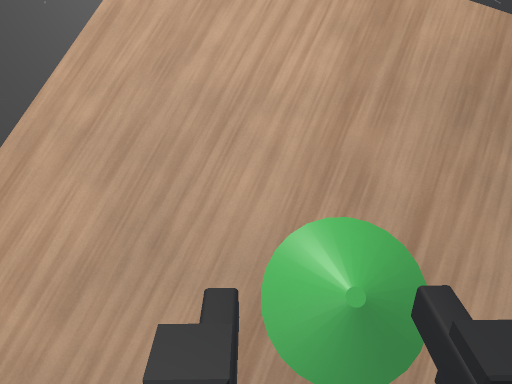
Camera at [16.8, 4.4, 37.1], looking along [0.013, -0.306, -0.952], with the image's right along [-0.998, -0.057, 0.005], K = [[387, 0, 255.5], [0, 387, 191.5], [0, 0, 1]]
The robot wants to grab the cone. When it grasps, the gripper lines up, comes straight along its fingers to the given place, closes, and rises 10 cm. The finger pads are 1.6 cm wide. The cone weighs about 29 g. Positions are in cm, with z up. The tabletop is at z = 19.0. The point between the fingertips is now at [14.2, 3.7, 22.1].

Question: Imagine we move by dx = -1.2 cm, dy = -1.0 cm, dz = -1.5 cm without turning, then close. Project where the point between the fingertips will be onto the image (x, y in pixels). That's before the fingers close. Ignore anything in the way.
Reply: [347, 278]

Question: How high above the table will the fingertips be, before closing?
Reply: 1.6 cm

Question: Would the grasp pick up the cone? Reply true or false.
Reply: false
